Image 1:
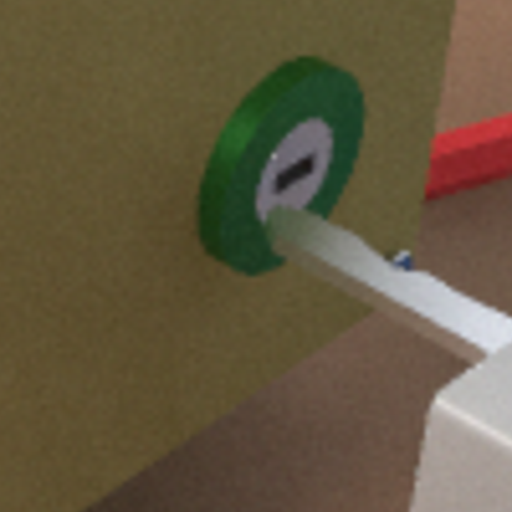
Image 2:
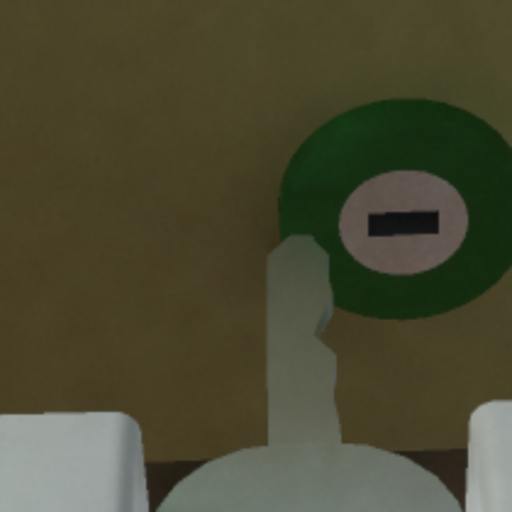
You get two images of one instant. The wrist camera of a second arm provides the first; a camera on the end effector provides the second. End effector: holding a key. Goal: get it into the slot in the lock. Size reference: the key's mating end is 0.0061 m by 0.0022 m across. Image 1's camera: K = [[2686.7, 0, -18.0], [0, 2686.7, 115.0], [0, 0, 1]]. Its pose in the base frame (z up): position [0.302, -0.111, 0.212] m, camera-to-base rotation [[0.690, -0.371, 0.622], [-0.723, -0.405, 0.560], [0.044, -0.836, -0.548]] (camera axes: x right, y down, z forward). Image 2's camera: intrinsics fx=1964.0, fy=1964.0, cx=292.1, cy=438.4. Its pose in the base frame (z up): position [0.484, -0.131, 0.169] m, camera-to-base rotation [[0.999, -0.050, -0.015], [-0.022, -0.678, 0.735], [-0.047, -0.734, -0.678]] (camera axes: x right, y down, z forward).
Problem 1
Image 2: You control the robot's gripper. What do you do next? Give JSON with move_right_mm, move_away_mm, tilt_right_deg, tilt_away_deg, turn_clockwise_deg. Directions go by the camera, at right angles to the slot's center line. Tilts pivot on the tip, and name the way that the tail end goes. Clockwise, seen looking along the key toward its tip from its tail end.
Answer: {"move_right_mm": 9.7, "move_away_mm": 1.7, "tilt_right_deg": 0, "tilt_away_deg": 0, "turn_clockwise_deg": -1}
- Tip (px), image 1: [270, 217]
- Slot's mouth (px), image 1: [294, 173]
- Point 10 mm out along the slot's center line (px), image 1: [372, 215]
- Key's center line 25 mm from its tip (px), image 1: [478, 332]
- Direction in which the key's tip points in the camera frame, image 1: [-0.72, -0.41, 0.56]
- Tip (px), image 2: [299, 245]
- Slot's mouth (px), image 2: [403, 223]
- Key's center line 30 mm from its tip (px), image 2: [306, 471]
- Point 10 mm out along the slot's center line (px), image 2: [409, 289]
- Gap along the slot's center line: 0.5 cm
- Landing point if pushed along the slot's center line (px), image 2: [299, 215]
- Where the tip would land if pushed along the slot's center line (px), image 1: [235, 198]
